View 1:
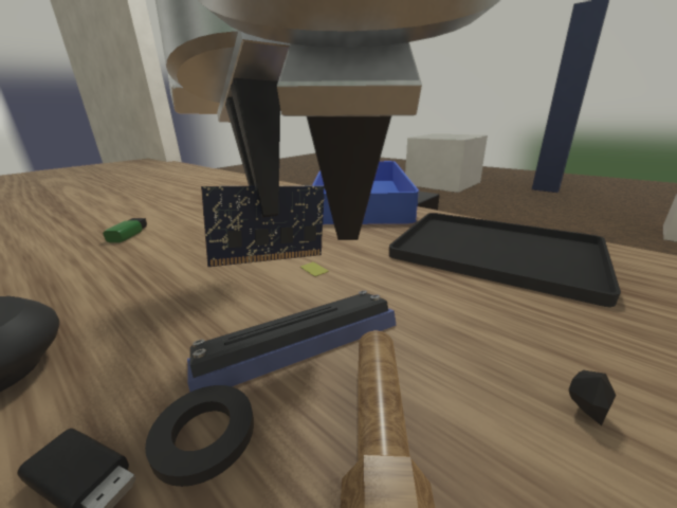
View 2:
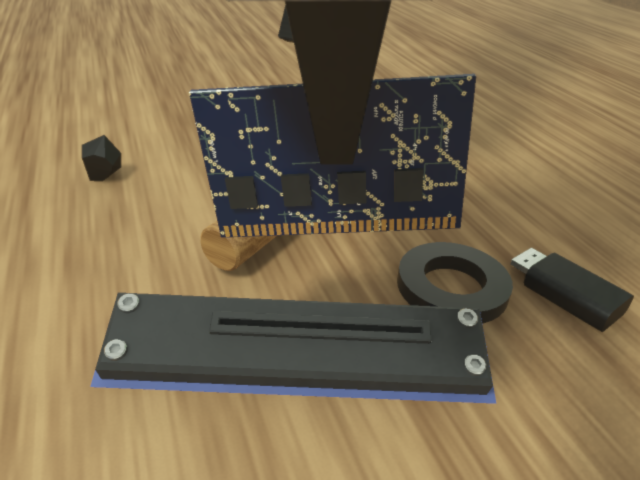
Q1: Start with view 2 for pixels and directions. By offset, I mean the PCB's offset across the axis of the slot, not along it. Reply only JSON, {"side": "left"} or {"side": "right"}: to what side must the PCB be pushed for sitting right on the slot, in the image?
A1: {"side": "left"}
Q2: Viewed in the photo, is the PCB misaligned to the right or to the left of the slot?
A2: Right
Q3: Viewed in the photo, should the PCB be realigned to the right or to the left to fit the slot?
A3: Left
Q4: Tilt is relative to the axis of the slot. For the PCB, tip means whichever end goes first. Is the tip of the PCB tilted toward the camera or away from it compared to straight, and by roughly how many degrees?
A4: Toward the camera, 14°
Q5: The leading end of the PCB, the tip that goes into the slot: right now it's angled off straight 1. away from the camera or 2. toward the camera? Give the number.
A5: 2
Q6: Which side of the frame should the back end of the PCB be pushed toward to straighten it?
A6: Right
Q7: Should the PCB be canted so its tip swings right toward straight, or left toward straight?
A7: Left
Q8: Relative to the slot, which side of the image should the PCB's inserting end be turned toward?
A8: Left
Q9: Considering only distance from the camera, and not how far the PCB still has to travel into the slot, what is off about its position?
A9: It is too far from the camera
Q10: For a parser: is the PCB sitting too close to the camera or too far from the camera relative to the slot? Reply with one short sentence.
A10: It is too far from the camera.
